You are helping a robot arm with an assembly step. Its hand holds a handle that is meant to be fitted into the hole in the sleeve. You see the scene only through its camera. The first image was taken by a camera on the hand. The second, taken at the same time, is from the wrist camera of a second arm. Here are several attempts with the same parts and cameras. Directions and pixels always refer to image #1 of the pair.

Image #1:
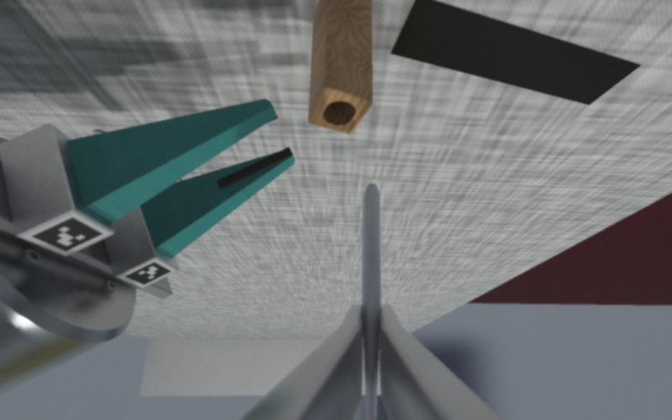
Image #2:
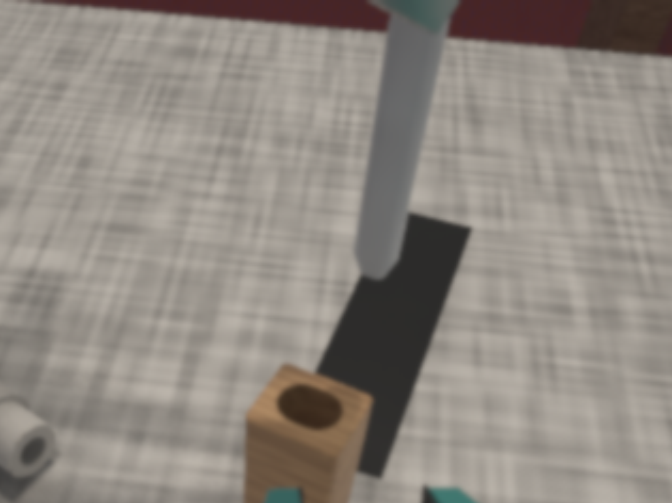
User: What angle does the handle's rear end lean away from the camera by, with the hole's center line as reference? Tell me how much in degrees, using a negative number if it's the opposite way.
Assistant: 0
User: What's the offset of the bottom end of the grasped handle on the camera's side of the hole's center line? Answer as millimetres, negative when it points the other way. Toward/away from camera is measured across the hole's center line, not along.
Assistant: -8.6
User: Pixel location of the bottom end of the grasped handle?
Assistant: (371, 186)
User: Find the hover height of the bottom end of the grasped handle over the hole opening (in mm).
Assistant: 24.4 mm

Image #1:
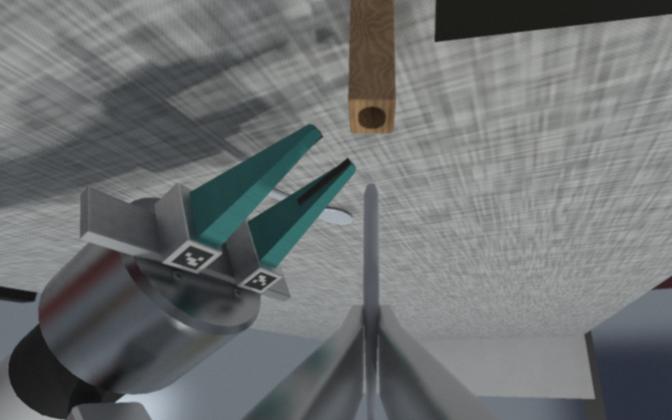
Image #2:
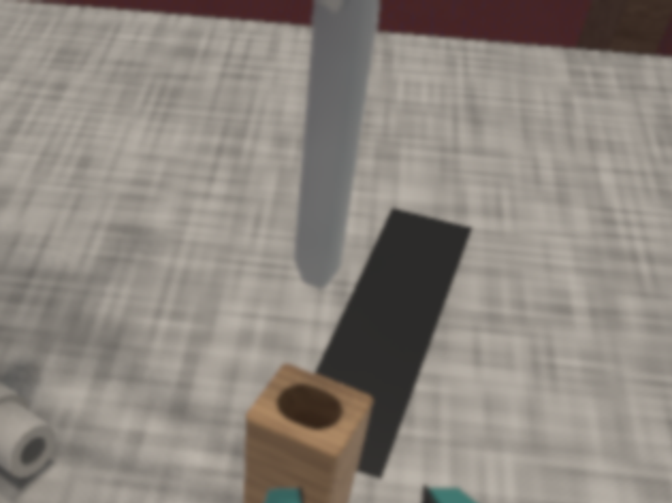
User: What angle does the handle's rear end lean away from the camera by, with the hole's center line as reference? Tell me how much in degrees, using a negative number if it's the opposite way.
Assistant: 0
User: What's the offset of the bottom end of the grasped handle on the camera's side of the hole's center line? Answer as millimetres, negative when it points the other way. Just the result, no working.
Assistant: 1.8
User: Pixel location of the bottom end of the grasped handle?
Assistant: (371, 186)
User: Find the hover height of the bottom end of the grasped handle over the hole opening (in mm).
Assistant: 30.7 mm

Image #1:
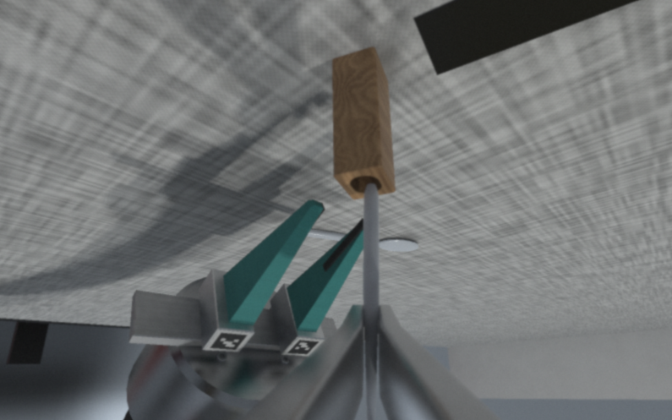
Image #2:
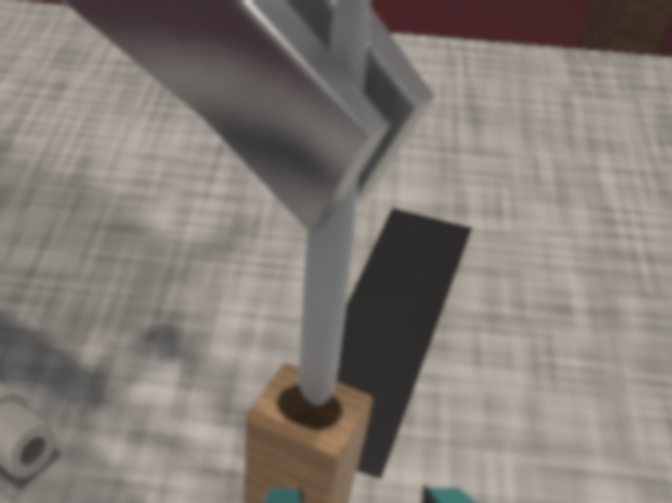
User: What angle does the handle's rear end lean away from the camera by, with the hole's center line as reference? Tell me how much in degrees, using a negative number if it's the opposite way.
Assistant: 0
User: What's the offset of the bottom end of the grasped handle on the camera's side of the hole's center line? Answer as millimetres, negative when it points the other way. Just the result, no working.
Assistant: 0.5
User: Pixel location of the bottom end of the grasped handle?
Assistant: (371, 186)
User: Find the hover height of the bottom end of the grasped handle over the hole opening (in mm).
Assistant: 1.1 mm

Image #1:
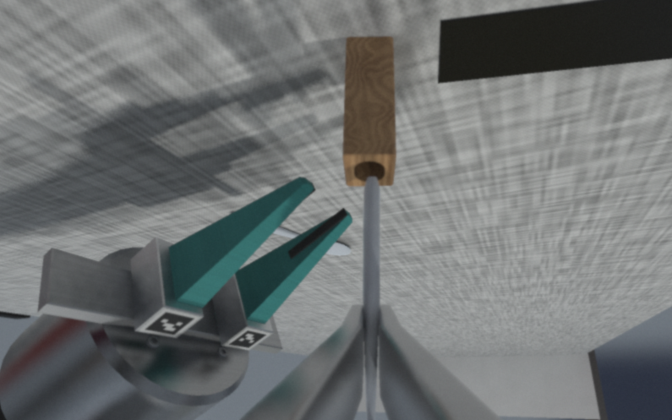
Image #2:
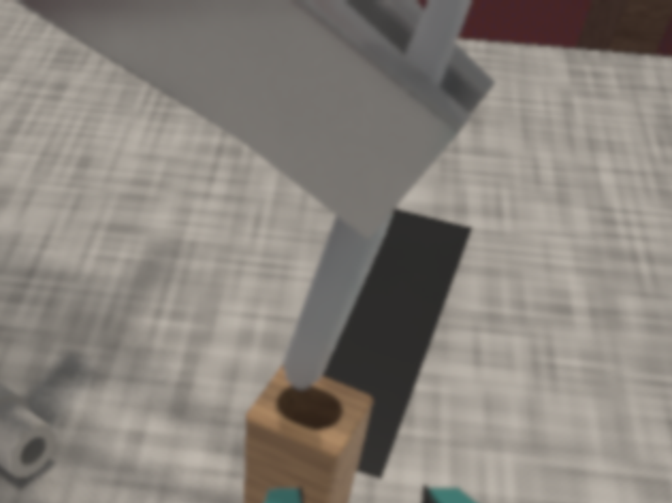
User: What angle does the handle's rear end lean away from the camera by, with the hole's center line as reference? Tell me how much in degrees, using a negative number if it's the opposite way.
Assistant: 11
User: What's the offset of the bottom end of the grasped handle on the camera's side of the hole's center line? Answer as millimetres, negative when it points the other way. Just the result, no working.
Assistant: 3.6
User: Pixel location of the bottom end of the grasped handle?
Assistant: (371, 178)
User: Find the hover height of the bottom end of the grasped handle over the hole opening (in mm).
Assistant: 4.9 mm

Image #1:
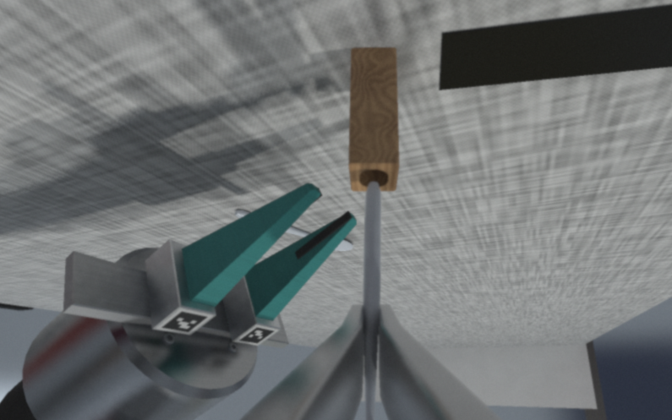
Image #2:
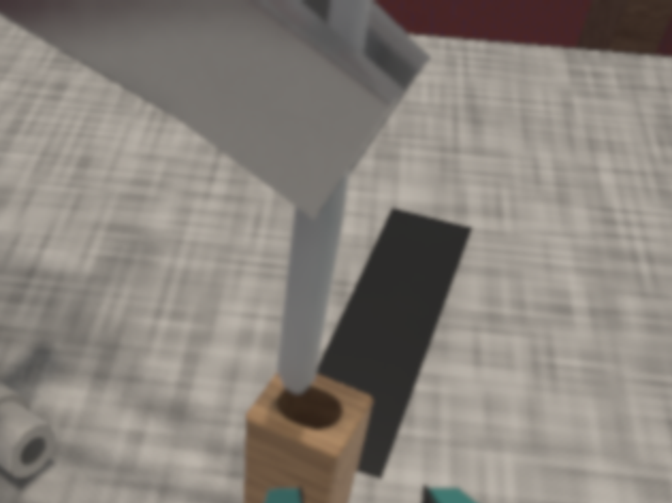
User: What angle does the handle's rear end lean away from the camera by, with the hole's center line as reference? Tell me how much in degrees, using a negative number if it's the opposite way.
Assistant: 2
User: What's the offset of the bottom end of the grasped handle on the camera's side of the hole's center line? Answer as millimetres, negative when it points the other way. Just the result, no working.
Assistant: 3.8
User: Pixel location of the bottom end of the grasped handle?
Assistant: (373, 184)
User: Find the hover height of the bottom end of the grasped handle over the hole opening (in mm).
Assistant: 4.4 mm

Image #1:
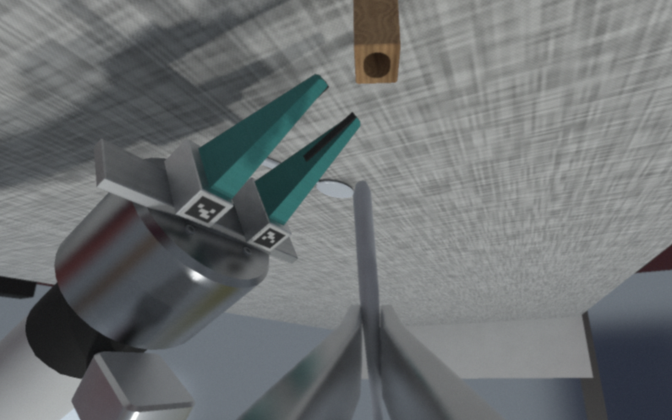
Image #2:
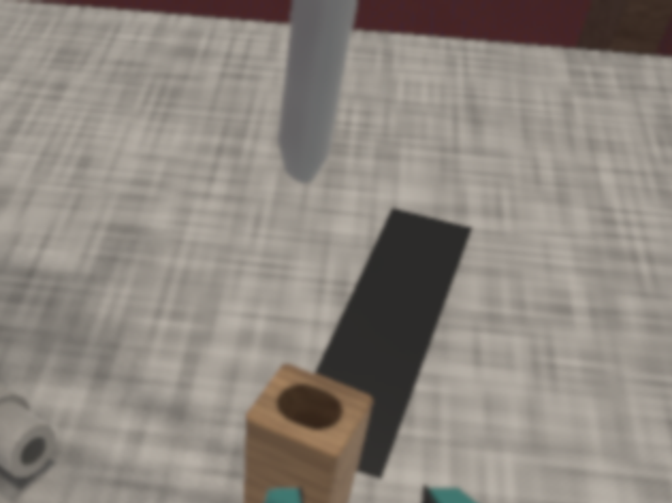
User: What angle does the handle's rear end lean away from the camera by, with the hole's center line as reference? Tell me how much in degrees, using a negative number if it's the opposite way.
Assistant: 3
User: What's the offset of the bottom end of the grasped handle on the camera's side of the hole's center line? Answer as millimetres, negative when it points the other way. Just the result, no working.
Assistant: 3.2
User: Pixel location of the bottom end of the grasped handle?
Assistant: (361, 183)
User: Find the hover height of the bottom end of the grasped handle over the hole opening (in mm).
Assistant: 53.4 mm
